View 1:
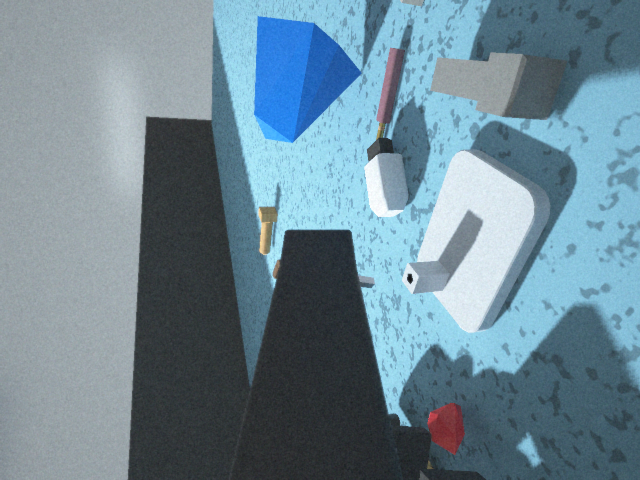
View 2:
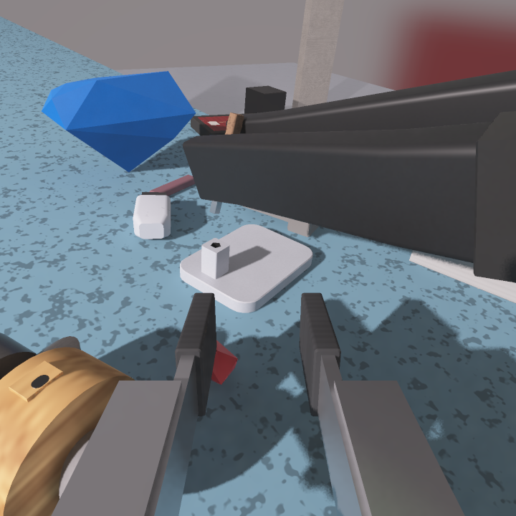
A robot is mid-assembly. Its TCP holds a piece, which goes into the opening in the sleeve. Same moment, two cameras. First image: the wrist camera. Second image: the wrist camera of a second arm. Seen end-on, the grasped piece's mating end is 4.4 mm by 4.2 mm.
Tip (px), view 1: (371, 282)
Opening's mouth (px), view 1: (409, 278)
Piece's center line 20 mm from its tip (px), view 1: (328, 276)
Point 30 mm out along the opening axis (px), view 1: (341, 284)
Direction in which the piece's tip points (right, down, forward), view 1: [0.87, 0.17, 0.47]
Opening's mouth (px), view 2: (215, 245)
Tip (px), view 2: (214, 212)
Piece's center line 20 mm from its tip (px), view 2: (225, 166)
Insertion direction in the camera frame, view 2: [-0.09, 0.83, 0.56]
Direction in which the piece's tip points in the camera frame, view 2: [-0.26, 0.90, 0.36]
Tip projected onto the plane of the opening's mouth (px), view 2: (213, 245)
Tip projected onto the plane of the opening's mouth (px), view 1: (408, 279)
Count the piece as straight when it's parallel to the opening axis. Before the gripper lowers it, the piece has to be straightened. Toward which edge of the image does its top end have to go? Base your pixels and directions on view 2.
Left
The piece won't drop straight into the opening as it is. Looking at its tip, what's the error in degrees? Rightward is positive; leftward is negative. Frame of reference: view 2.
-11°
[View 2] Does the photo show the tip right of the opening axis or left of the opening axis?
Left
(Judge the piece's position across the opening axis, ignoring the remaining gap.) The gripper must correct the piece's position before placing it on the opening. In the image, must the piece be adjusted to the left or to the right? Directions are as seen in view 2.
To the right
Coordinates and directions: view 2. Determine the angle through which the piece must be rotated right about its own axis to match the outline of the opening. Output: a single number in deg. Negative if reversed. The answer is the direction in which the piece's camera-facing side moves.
-7
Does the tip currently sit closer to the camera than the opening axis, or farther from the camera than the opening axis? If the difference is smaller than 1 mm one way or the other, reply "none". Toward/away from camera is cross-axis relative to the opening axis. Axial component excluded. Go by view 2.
none
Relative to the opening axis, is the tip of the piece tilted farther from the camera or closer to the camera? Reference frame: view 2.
Closer
